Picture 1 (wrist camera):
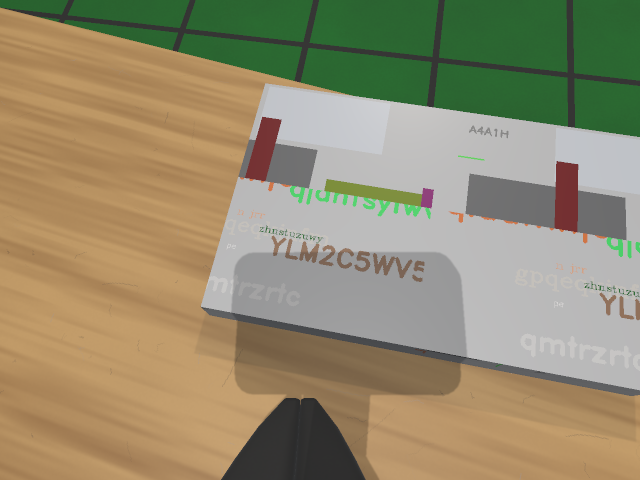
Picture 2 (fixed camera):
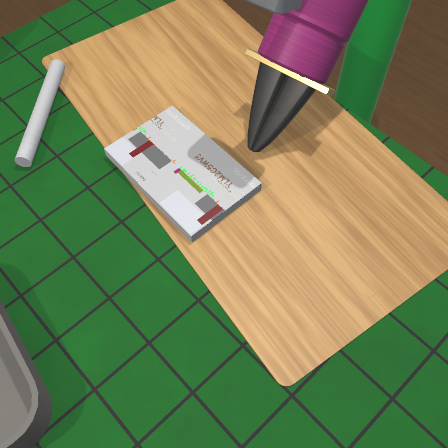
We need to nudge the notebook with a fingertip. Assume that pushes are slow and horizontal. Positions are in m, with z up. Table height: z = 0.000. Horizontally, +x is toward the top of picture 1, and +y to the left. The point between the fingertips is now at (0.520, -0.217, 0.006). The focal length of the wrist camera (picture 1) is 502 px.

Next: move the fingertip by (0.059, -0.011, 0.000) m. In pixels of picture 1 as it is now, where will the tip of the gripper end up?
(335, 230)

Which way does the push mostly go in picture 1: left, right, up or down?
up

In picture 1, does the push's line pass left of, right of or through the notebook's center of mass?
Left of it

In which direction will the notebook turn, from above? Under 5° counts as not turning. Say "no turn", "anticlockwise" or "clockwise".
clockwise

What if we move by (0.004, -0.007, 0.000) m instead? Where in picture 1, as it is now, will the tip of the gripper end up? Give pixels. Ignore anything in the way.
(322, 398)
